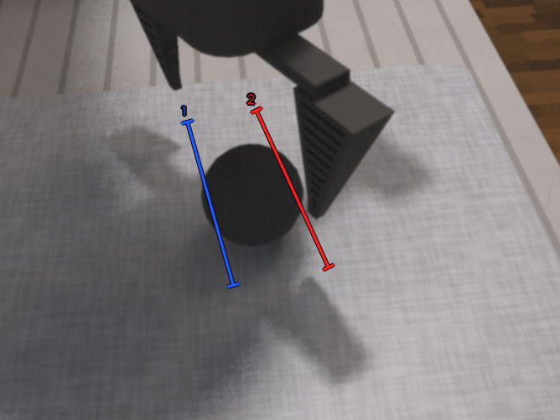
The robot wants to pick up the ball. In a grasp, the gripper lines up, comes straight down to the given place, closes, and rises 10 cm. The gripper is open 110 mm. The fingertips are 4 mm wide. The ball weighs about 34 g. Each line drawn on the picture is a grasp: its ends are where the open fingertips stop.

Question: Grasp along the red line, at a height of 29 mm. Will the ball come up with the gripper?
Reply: No
